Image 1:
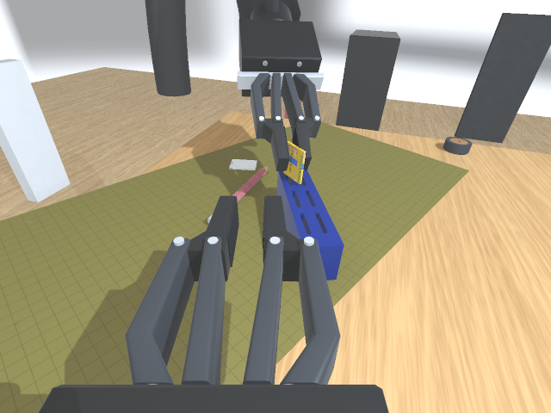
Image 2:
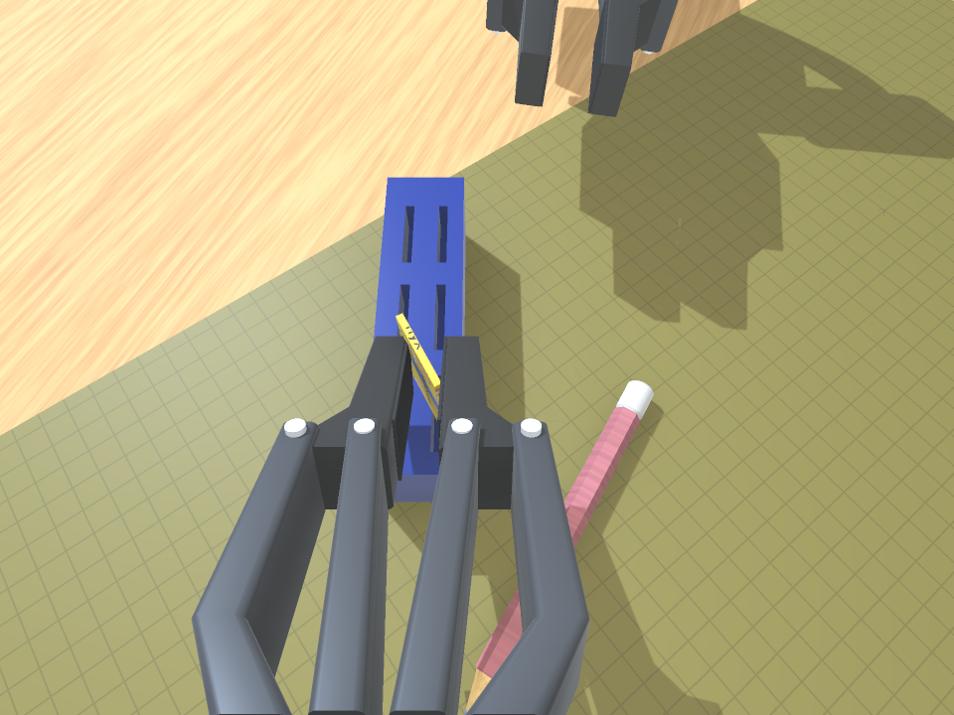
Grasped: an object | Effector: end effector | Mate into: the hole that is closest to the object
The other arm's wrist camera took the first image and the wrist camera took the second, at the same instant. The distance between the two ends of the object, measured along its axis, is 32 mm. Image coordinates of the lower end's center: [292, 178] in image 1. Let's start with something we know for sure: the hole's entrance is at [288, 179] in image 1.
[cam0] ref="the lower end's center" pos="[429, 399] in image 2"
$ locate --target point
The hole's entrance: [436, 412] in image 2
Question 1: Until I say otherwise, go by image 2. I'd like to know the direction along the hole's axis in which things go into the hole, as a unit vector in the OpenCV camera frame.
[0.00, 0.44, 0.90]
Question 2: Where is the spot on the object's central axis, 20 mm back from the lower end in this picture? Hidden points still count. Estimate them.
[422, 369]
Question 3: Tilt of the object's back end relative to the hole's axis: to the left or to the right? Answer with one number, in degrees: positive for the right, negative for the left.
-1
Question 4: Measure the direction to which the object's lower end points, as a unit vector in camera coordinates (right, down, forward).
[0.02, 0.47, 0.88]
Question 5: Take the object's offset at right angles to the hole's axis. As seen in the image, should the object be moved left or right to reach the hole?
Right
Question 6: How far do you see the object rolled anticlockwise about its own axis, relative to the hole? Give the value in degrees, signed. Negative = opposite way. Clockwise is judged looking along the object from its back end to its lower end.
28
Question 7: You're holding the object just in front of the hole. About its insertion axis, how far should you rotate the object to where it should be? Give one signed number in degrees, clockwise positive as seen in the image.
+28°
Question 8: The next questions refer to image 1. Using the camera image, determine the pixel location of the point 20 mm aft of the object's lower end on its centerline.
[294, 158]
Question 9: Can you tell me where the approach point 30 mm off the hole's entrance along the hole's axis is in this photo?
[291, 149]
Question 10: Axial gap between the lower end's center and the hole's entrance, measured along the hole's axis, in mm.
3 mm
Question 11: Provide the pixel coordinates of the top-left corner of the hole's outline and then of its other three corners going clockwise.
[284, 172], [288, 172], [293, 185], [289, 185]
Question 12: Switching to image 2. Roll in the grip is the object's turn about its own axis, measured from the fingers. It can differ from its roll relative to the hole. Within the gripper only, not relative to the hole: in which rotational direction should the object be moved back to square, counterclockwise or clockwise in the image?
Clockwise
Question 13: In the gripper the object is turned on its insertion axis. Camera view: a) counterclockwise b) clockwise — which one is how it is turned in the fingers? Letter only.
a
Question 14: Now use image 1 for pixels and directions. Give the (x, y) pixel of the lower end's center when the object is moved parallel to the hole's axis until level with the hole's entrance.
[291, 180]
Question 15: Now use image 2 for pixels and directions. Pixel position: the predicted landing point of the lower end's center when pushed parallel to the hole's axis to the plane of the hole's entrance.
[430, 402]
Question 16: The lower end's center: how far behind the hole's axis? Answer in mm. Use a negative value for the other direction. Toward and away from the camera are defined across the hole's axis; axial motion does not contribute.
4
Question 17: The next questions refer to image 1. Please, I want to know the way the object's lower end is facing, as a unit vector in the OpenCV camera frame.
[-0.07, 0.81, 0.58]
